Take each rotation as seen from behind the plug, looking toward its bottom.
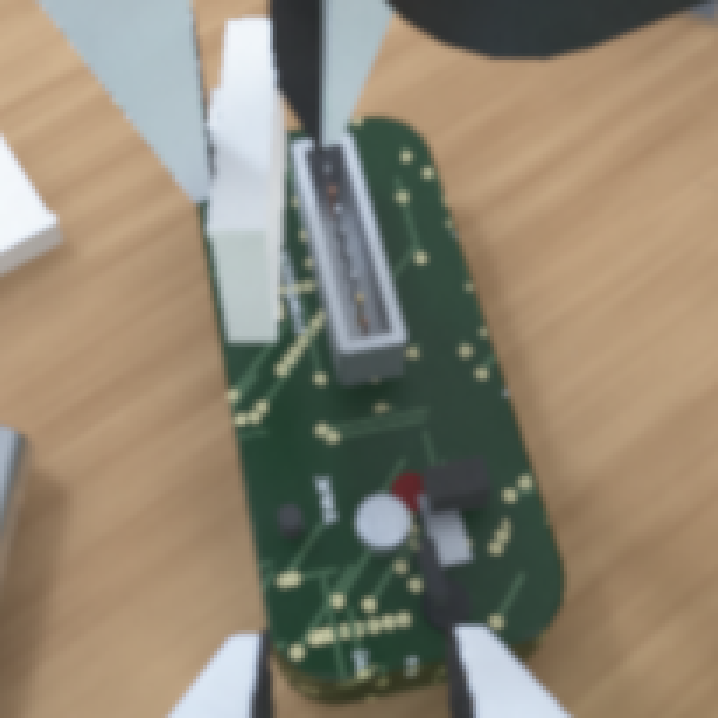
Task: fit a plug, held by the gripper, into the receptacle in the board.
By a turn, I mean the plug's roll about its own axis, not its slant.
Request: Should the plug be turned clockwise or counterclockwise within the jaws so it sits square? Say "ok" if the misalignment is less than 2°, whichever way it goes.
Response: counterclockwise

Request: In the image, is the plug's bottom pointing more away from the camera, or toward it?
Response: away

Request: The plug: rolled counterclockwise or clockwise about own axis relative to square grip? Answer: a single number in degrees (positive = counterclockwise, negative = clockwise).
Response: -28
